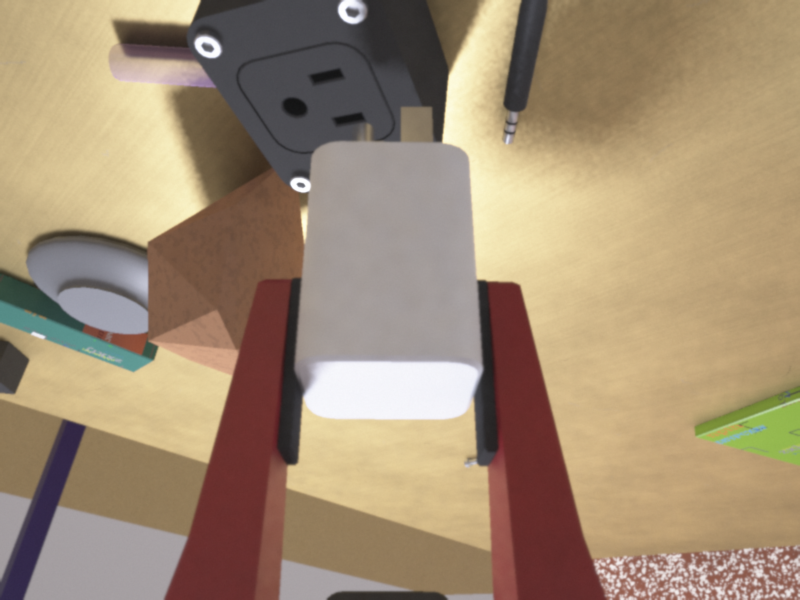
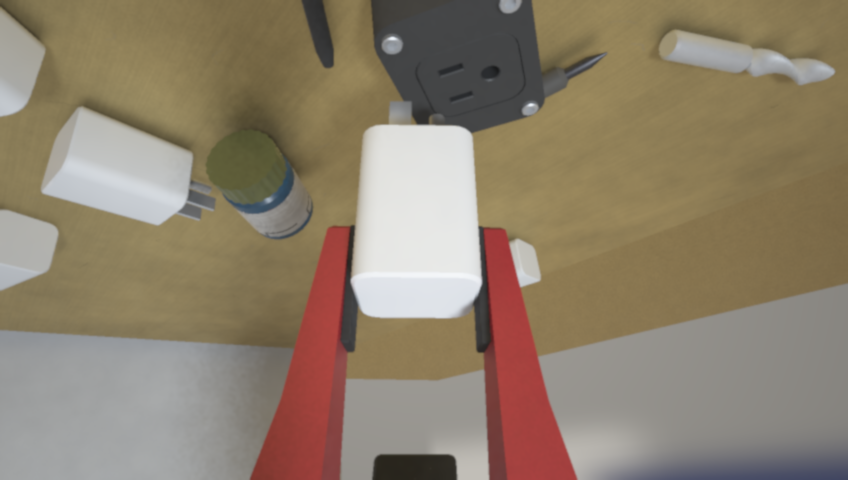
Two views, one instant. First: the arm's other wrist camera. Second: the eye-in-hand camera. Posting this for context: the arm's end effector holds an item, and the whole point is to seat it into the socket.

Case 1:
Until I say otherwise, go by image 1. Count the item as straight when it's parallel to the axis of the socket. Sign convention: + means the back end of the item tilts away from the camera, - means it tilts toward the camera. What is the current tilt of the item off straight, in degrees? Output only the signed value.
+2

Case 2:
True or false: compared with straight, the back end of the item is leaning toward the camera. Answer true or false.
false
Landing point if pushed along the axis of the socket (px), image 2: (414, 92)
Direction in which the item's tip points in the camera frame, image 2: [0.00, -0.89, 0.46]
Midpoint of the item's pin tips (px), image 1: (391, 129)
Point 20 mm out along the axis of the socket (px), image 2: (481, 131)

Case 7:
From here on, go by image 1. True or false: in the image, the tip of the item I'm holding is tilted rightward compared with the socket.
False

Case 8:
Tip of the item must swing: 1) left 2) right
2
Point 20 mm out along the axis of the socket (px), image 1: (301, 169)
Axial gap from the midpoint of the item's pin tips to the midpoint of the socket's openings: 10.2 mm

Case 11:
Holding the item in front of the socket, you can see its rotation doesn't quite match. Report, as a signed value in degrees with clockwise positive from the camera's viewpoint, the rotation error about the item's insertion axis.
+20 degrees
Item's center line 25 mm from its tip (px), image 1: (390, 227)
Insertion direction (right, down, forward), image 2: [-0.10, -0.91, 0.41]

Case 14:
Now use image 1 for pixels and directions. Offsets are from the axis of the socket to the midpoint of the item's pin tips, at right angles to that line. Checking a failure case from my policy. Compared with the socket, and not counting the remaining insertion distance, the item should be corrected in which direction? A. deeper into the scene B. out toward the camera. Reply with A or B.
A

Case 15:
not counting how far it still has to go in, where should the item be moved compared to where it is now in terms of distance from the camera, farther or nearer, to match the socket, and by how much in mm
farther, 7.2 mm
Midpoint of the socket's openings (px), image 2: (472, 79)
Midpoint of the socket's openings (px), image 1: (317, 103)
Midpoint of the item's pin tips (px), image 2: (418, 117)
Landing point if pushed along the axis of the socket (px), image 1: (396, 96)

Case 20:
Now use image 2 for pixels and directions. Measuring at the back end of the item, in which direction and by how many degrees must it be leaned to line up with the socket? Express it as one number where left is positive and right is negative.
-5°

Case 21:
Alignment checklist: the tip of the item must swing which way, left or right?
left

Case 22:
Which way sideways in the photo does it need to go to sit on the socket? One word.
right

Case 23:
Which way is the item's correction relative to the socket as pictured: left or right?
Right
